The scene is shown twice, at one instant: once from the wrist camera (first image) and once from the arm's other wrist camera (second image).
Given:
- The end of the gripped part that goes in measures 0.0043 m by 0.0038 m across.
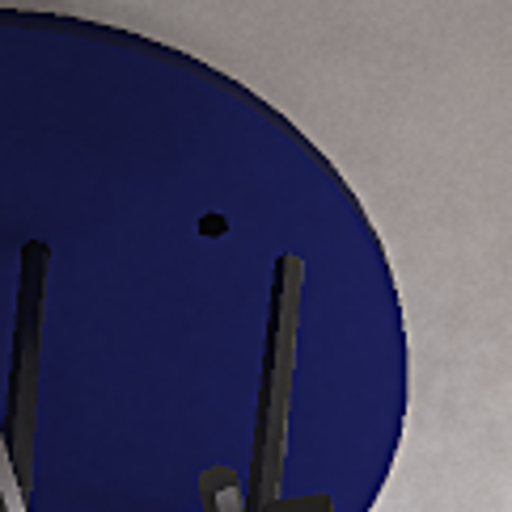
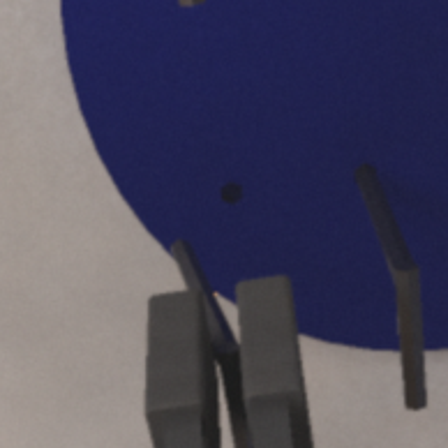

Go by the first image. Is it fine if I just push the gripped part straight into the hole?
Not yet. Tilt the gripped part's tail end 8.4 degrees to the right and 3.9 degrees nearer to the camera, pivoting on its leading end. Move the gripped part 10.7 mm to the left and 4.3 mm further from the camera. Then guide it straight in.
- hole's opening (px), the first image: (212, 225)
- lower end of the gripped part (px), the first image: (289, 263)
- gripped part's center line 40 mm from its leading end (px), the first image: (267, 456)
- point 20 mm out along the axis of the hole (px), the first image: (217, 296)
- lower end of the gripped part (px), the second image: (181, 248)
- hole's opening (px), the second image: (232, 193)
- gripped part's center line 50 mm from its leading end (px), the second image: (216, 327)
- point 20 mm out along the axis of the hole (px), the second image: (233, 223)
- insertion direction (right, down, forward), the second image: [-0.02, -0.47, 0.88]
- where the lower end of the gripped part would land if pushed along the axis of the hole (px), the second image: (183, 217)
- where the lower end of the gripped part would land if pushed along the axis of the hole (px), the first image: (279, 195)

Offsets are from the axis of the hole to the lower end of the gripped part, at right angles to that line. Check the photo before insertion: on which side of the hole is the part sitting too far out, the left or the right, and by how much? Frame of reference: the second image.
The left, 10.1 mm

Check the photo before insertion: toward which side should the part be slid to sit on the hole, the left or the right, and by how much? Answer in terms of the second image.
The right, 10.1 mm
